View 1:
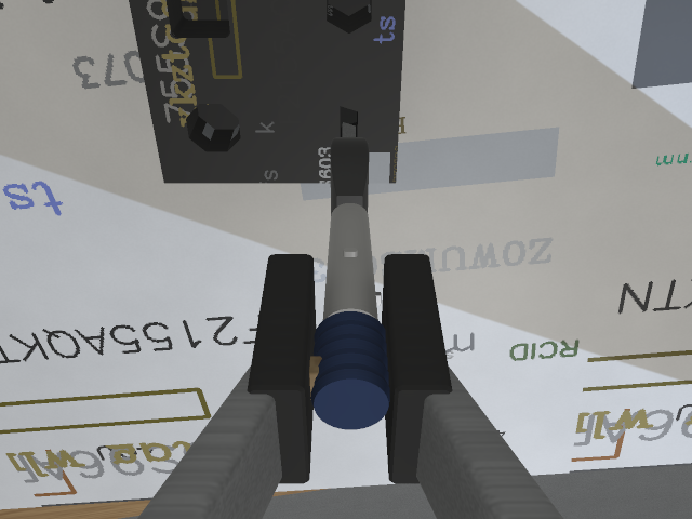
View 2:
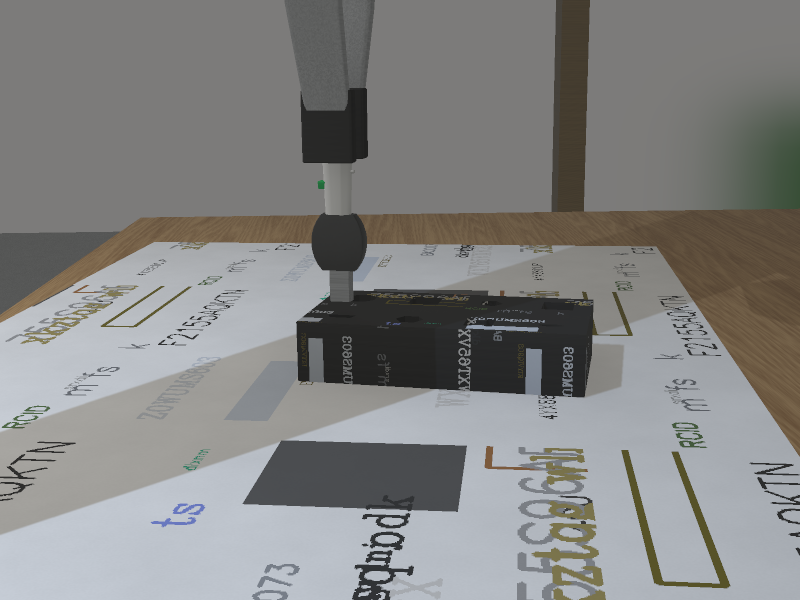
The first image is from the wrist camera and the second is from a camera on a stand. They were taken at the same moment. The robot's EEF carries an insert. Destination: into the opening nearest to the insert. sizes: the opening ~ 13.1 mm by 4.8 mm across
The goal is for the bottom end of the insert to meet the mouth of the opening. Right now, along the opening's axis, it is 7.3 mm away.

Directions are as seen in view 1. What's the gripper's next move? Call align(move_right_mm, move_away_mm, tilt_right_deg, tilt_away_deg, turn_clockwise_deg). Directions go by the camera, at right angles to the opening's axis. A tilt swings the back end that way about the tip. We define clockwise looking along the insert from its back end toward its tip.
align(0.0, 0.0, 0, 0, 0)
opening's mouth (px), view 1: [348, 128]
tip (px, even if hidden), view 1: [348, 140]
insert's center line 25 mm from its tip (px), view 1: [349, 189]
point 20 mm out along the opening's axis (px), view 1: [349, 163]
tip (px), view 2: [340, 300]
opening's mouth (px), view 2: [341, 316]
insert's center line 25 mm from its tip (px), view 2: [339, 247]
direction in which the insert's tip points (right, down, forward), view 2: [0.01, 0.97, 0.23]
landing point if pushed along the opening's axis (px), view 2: [341, 316]
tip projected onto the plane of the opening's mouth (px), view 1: [348, 128]
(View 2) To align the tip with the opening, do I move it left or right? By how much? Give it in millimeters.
0.0 mm
